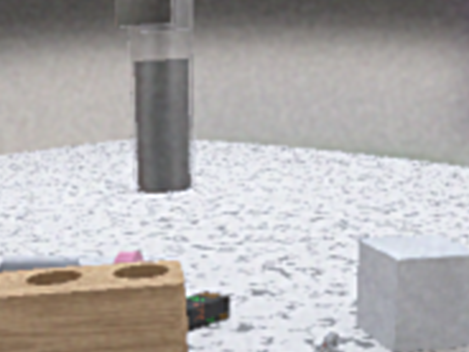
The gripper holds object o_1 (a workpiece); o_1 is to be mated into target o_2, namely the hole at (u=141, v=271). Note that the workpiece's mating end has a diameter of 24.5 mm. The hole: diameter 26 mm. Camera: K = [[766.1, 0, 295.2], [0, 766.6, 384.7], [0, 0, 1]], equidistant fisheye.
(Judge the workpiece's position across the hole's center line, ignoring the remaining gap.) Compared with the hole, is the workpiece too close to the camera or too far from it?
Too close
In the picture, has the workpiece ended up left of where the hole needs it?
No
